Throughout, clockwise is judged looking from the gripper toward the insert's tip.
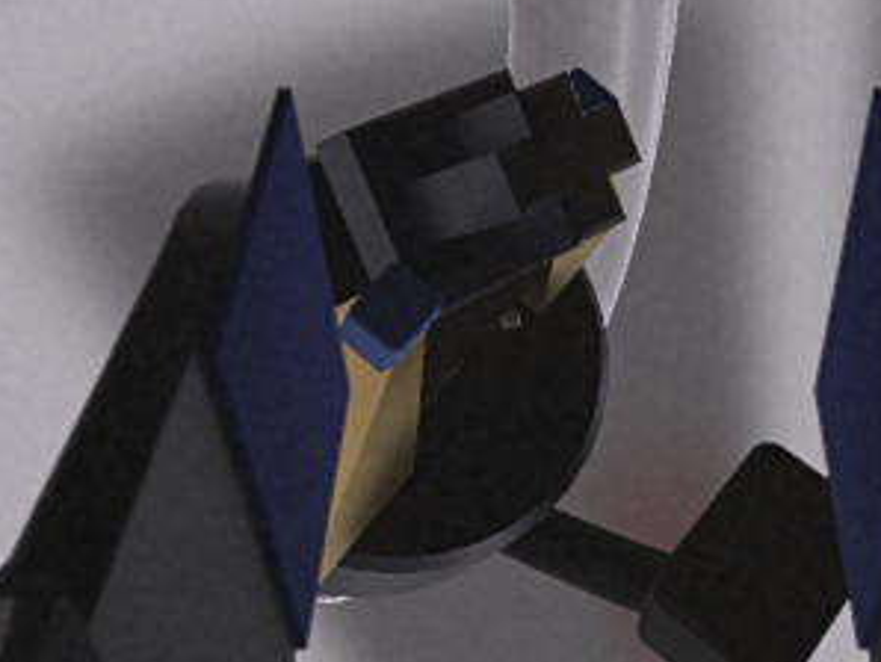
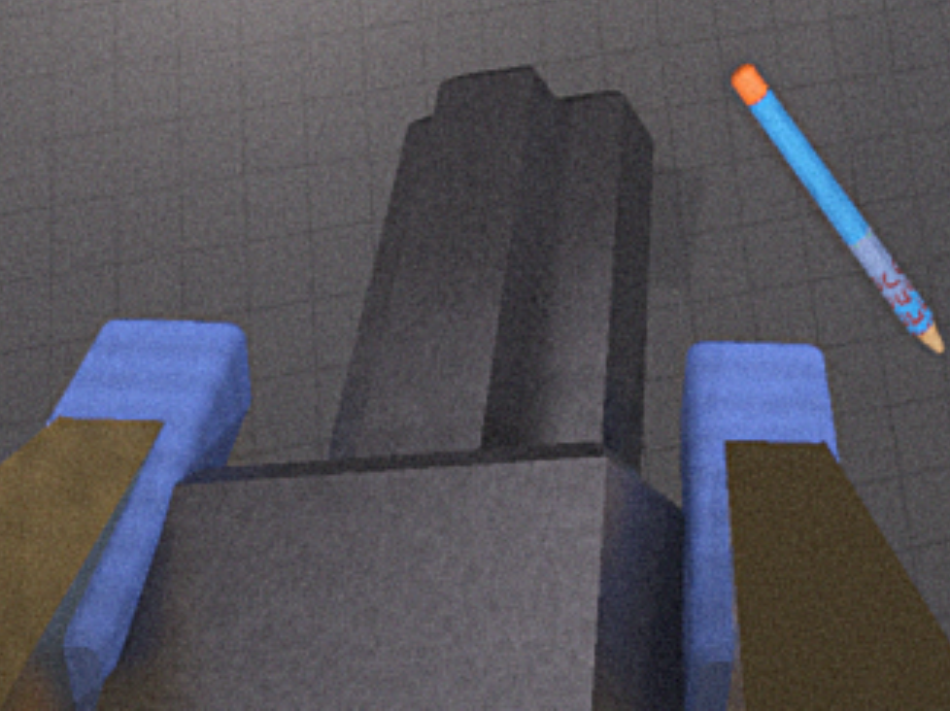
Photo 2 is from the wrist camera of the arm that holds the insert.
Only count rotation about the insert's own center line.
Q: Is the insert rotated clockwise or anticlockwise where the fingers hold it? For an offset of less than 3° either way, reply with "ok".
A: anticlockwise
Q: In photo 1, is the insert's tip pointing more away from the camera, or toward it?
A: toward
